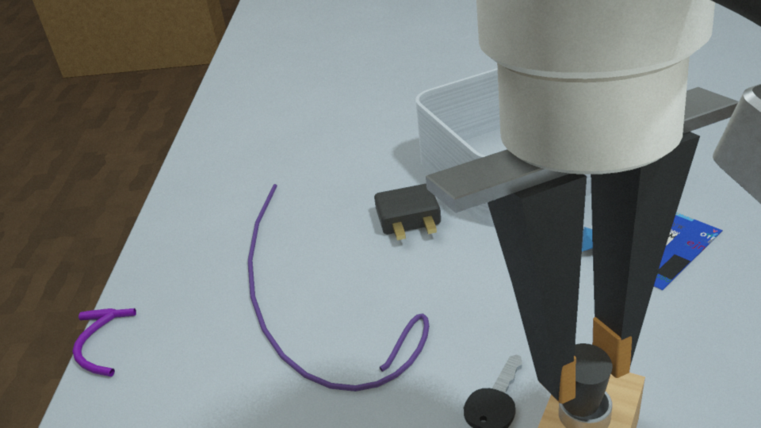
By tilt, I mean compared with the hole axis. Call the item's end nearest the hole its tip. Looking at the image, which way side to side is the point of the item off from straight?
Left
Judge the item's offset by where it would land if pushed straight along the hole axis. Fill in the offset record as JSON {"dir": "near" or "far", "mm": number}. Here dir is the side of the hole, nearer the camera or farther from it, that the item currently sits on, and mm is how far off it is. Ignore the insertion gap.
{"dir": "near", "mm": 2.4}
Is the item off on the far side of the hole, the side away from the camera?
No
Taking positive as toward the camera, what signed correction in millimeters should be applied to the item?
-2.4 mm
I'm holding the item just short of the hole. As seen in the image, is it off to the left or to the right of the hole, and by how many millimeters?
To the left, 2.5 mm
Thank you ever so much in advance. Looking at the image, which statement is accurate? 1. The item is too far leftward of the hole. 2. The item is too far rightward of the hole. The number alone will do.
1
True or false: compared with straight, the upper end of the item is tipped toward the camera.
True
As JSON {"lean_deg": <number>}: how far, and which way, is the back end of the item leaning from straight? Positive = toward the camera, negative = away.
{"lean_deg": 6.2}
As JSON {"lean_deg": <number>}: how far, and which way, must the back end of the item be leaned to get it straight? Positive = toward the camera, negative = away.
{"lean_deg": -6.2}
